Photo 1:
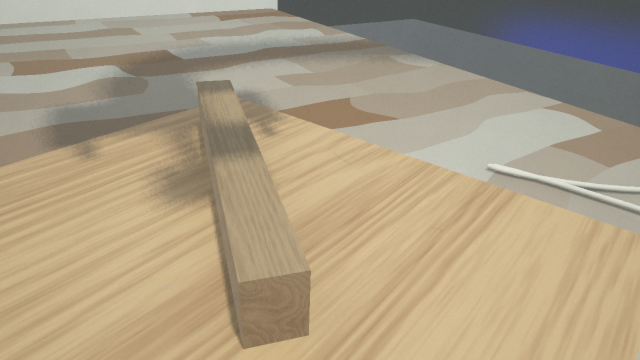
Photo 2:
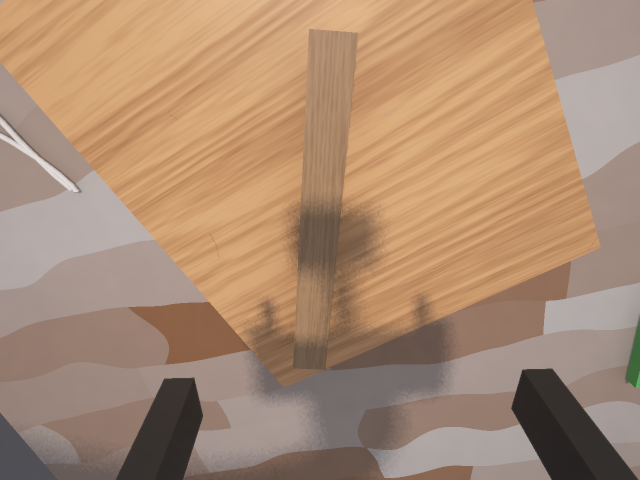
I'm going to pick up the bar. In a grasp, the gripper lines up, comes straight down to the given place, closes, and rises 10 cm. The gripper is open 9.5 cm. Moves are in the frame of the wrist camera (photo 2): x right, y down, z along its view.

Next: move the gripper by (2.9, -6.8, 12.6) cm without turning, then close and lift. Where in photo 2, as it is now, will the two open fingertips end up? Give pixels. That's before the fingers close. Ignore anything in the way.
(309, 206) and (456, 202)

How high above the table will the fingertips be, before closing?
1.2 cm

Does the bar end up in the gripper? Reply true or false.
false
